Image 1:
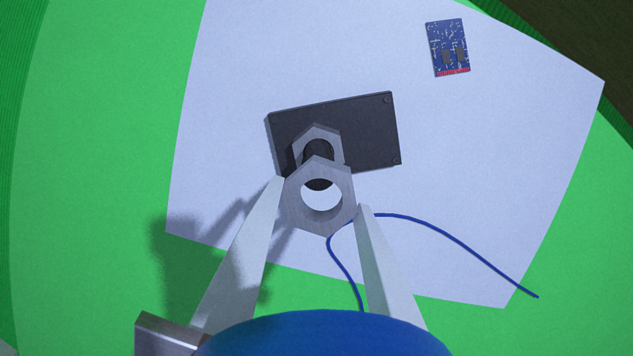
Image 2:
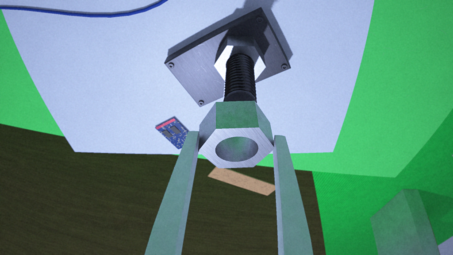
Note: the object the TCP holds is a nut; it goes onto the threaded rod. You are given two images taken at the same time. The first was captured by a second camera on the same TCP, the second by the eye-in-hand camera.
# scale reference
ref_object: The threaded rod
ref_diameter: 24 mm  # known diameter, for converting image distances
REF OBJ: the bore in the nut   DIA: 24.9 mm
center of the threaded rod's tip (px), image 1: [317, 174]
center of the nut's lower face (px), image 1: [321, 190]
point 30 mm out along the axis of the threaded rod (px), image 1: [317, 191]
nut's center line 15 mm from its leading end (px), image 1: [320, 197]
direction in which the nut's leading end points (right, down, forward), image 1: [0.06, -0.22, 0.97]
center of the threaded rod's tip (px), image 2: [239, 104]
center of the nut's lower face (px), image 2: [234, 123]
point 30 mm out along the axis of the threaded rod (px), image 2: [239, 136]
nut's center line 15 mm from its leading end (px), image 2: [236, 142]
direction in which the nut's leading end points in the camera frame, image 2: [-0.03, -0.76, 0.65]
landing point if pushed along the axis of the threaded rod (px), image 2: [235, 102]
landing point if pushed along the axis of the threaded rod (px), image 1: [321, 179]

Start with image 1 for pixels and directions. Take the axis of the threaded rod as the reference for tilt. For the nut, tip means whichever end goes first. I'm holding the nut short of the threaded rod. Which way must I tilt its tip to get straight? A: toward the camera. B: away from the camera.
A

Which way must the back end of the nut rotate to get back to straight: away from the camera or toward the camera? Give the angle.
Away from the camera, 6°

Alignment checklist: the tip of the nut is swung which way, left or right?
right

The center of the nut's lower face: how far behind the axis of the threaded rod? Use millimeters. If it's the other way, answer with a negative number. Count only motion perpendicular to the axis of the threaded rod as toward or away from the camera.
3

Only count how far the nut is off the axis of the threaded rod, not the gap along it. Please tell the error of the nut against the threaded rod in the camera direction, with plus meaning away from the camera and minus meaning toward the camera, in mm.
+3 mm

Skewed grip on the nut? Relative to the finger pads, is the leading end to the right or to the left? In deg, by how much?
6° right
